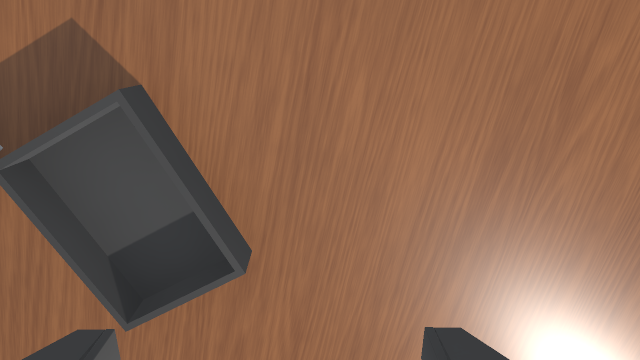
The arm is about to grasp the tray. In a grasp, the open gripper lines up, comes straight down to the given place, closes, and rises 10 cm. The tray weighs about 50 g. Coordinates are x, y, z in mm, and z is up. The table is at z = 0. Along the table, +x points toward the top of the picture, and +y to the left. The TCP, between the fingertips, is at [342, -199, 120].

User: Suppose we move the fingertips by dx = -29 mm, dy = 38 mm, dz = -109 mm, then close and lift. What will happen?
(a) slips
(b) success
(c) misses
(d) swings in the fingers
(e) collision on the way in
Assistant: b

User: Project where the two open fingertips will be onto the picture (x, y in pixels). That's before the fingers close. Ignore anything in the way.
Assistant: [150, 245] and [296, 245]
